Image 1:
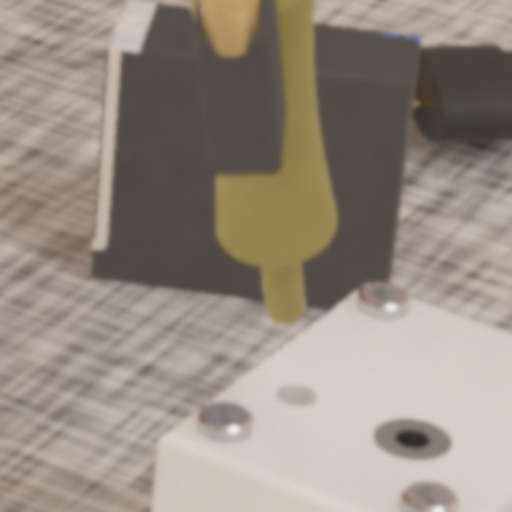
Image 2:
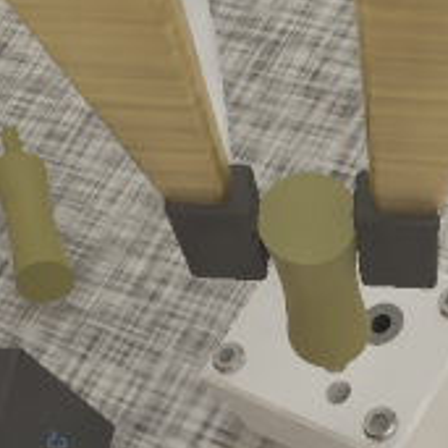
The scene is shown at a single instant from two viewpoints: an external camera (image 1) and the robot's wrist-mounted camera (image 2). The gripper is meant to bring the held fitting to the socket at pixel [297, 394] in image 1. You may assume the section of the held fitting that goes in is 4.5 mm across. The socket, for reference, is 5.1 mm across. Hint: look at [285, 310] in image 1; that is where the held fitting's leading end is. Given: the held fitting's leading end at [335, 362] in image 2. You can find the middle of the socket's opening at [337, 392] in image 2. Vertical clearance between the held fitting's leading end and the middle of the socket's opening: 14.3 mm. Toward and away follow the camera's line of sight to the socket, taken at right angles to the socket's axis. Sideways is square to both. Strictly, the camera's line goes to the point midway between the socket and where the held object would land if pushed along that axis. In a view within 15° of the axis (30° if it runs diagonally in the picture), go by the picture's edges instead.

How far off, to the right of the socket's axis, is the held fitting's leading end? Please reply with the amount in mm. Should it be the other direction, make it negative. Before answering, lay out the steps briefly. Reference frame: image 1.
Tip at [285, 310], socket at [297, 394]
Gap along the axis ≈ 14.3 mm
Pushed straight in, it lands at [274, 417]
Its miss has a component of 20.1 px left
Scale that way ≈ 8.57 px/mm
Offset = 20.1 / 8.57 = 2.3 mm
Final answer: -2.3

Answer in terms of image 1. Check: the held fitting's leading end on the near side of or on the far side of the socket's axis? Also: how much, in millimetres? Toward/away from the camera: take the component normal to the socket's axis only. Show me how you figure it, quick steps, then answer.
Image 1: tip at [285, 310], socket at [297, 394]
Image 2: tip at [335, 362], socket at [337, 392]
Let g be the gap along the axis, d the offset away from image 1's camera, and s the offset to the right in image 1
s ≈ -2.3 mm
In image 1 it looks 9.5 mm out along the axis: 0.86 g + 0.51 d = 9.5
In image 2 it looks 2.9 mm across the axis (right is positive): -0.78 d + 0.63 s = 2.9
Solving: g = 14.4 mm, d = -5.6 mm
Final answer: 5.6 mm to the near side

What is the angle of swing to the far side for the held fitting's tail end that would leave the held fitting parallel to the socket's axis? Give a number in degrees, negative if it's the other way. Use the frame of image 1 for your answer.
19
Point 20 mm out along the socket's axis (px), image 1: [313, 245]
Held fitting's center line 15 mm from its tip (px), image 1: [276, 218]
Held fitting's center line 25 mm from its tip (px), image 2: [323, 301]
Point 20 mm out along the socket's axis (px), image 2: [293, 336]
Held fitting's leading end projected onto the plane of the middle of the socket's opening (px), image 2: [364, 400]

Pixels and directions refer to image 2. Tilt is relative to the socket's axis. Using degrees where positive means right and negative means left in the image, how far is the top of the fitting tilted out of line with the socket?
10°
